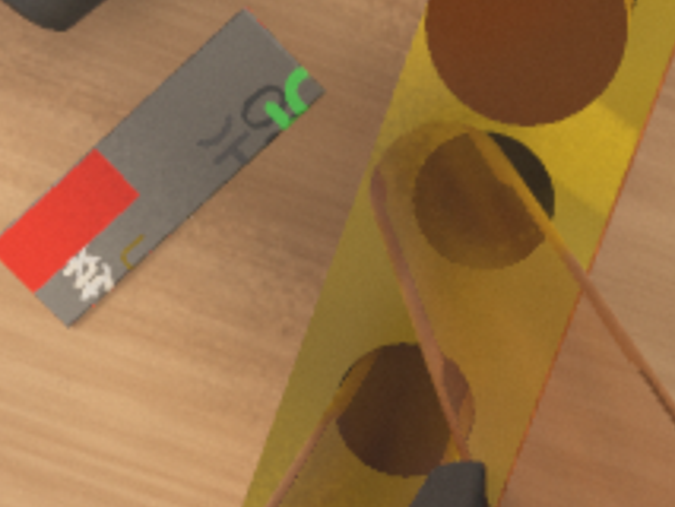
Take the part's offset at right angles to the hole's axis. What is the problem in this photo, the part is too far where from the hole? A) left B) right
A
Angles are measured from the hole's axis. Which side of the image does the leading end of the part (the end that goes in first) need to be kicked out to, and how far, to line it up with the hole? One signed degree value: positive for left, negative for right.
-19°
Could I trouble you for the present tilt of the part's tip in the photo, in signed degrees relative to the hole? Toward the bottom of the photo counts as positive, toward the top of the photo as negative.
-8°
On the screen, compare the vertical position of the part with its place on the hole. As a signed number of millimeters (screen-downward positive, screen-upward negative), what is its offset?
-3 mm
